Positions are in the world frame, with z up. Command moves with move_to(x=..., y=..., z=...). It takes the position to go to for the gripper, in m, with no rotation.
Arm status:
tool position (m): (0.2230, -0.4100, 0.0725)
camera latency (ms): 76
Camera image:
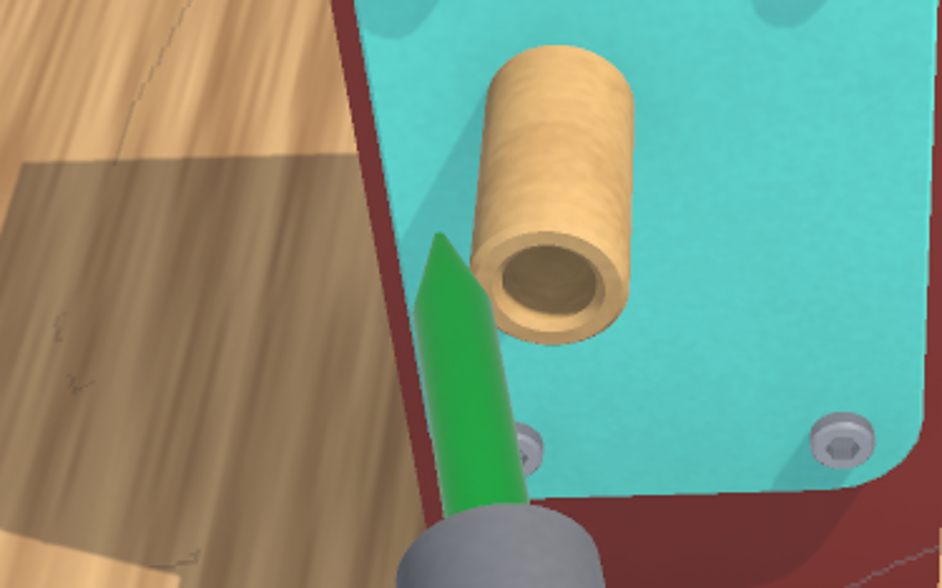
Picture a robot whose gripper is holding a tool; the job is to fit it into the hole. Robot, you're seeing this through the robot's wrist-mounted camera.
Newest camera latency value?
76 ms

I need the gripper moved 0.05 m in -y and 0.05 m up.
move_to(x=0.2230, y=-0.4600, z=0.1225)
